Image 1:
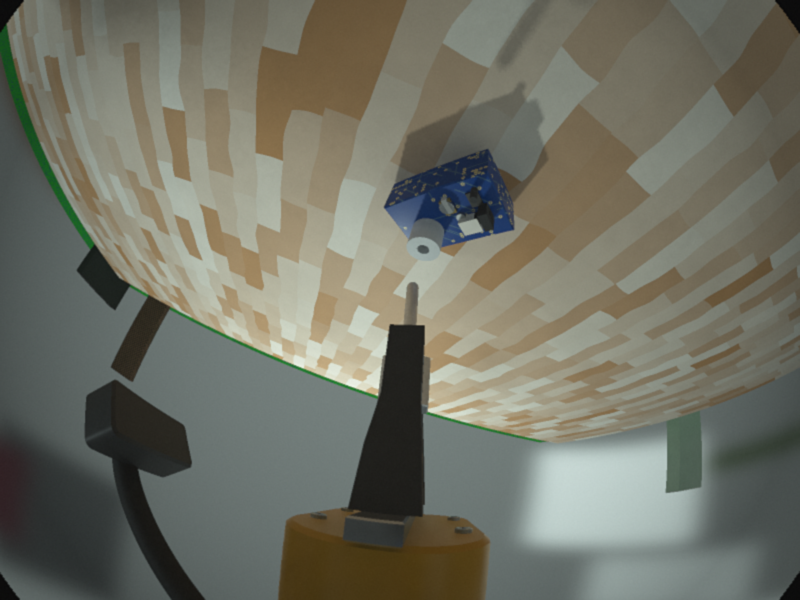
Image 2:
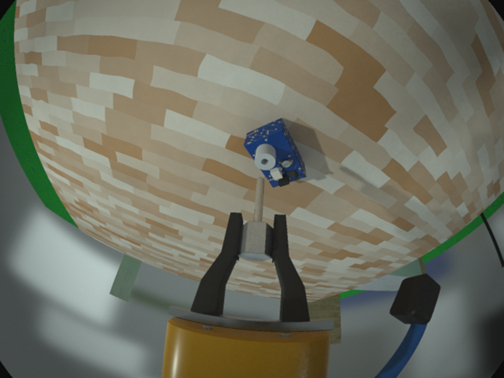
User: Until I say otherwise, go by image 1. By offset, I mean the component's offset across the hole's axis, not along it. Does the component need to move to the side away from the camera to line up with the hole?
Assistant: No
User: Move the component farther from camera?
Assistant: No
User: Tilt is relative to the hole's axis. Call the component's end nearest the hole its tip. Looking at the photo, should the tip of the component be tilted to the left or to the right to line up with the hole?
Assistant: To the right.
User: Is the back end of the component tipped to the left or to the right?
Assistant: right
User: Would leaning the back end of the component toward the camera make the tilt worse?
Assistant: Yes
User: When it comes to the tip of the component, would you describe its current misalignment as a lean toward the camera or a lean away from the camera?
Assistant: Away
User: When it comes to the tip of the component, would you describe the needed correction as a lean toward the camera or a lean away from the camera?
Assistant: Toward
